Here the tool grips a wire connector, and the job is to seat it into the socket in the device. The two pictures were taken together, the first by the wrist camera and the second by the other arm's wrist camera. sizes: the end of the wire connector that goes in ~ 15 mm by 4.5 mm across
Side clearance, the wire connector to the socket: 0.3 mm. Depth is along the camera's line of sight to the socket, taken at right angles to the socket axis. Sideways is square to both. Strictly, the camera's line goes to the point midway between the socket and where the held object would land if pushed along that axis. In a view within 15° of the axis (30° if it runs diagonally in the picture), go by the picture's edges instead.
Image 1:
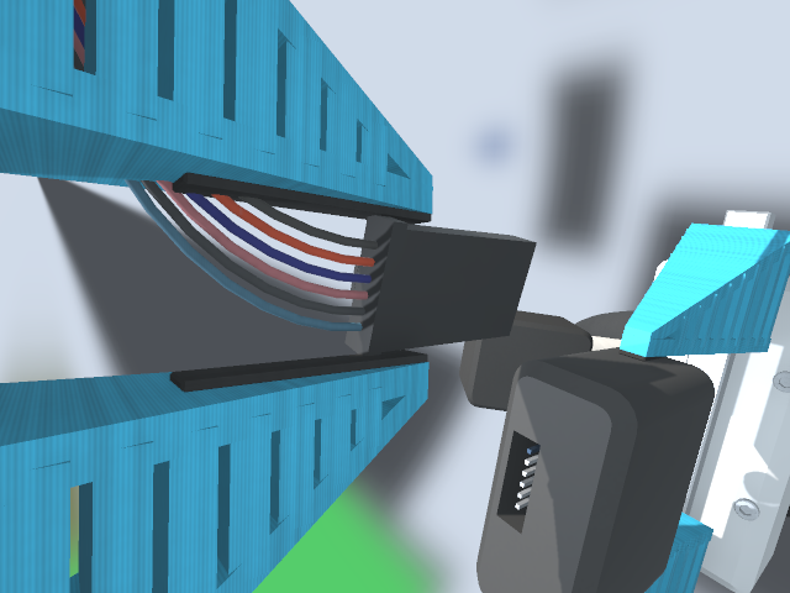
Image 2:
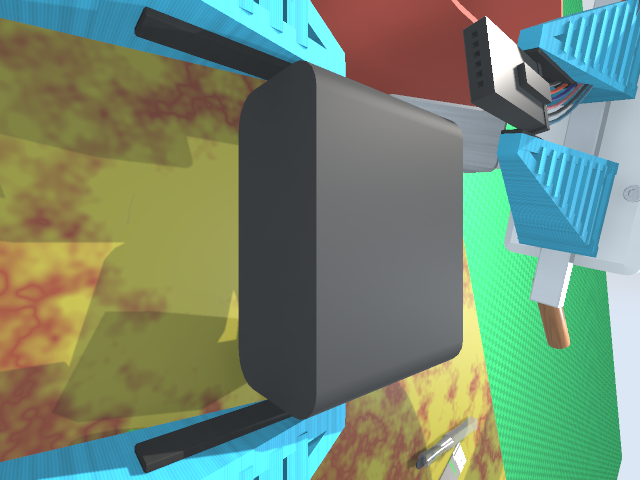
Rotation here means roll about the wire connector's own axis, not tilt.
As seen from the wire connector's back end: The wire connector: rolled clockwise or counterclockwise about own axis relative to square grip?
clockwise
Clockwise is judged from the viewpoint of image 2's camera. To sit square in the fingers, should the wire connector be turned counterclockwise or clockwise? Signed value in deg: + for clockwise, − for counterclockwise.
+18.2
